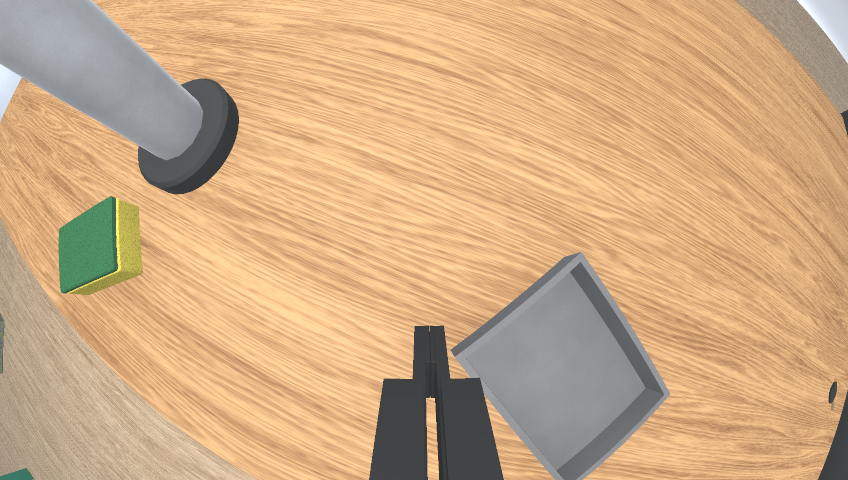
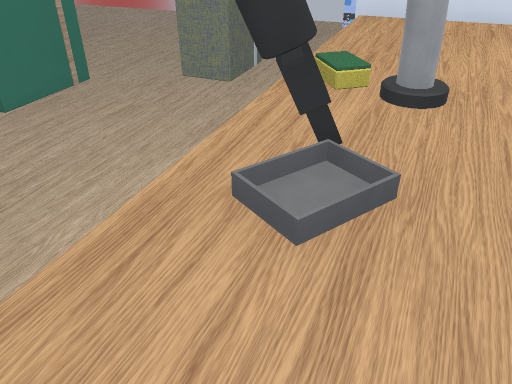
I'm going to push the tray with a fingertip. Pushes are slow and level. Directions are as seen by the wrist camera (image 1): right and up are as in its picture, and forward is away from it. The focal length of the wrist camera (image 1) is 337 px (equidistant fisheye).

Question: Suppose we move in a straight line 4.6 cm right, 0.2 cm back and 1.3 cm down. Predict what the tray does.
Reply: It slides along with almost no turn.
